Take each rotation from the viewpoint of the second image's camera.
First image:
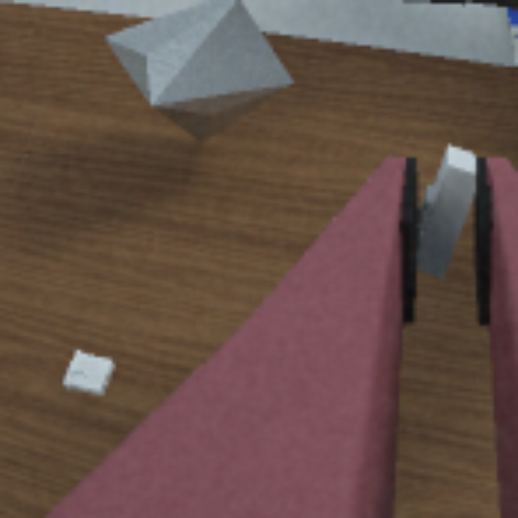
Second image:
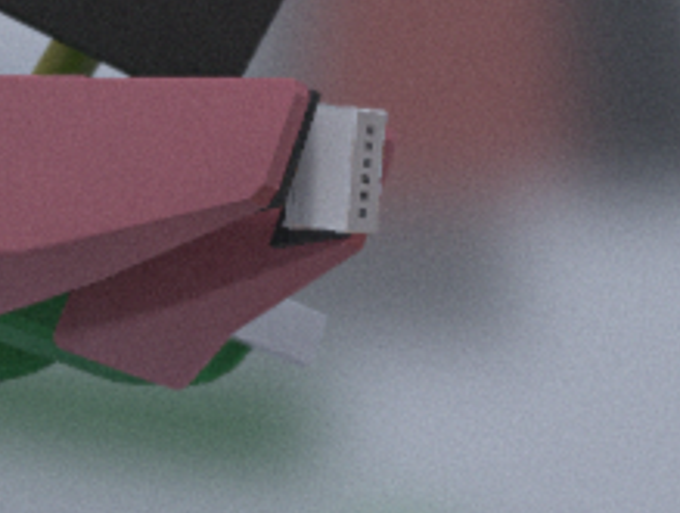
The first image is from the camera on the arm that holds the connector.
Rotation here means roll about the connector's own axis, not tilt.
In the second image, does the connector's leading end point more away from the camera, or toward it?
Toward

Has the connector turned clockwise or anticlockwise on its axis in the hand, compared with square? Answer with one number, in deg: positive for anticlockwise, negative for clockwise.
19
